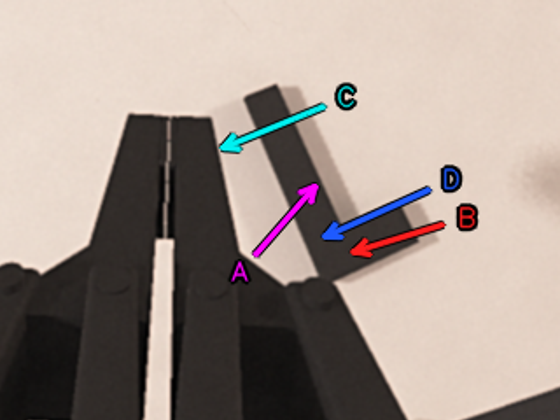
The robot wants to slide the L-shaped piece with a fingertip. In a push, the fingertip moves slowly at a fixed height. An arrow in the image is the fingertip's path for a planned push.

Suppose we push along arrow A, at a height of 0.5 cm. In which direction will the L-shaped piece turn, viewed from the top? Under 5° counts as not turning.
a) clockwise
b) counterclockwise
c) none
c
